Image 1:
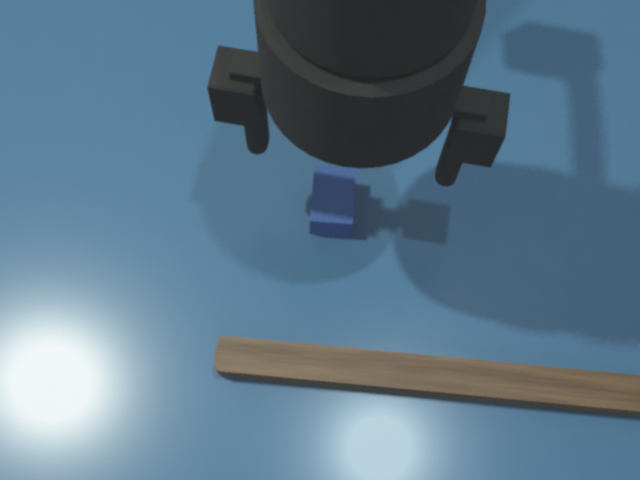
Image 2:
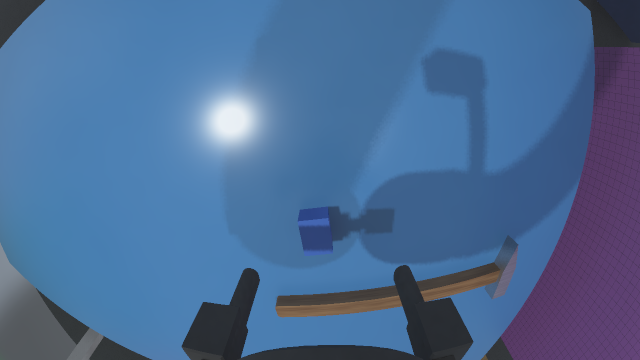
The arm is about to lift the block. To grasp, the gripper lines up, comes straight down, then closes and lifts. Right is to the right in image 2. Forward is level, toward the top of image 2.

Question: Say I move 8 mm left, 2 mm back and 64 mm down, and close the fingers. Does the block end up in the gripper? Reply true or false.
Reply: true
